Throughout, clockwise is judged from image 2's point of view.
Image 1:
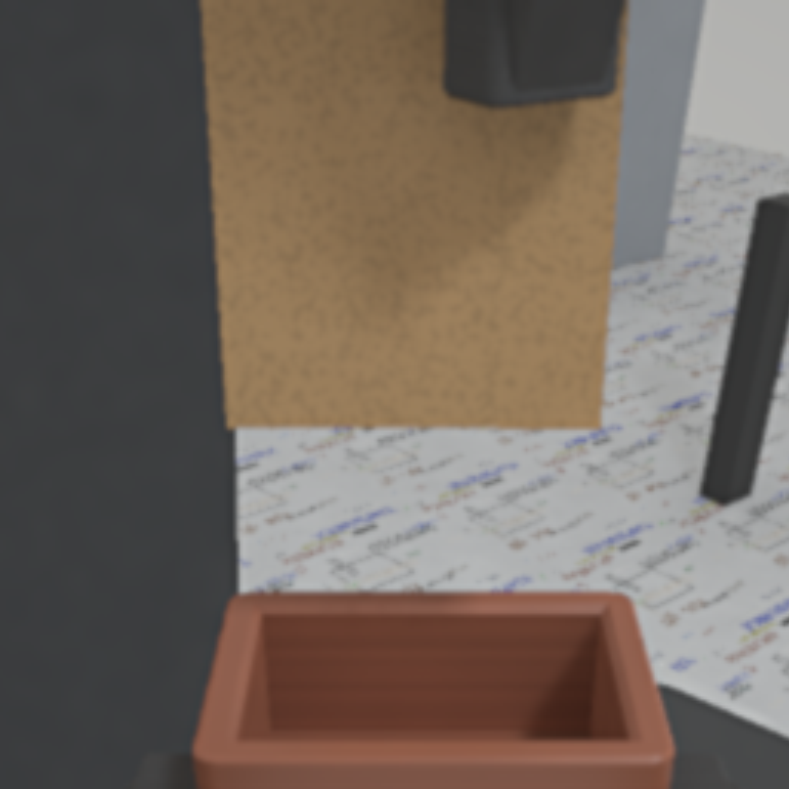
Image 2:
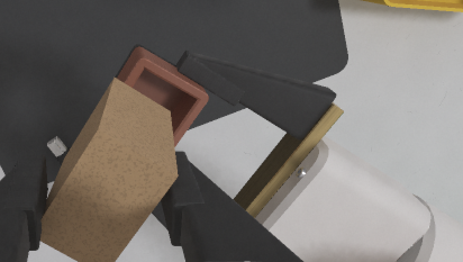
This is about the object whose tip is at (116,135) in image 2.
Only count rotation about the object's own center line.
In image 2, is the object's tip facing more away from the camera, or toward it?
Away

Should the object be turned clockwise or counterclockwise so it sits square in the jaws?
Counterclockwise
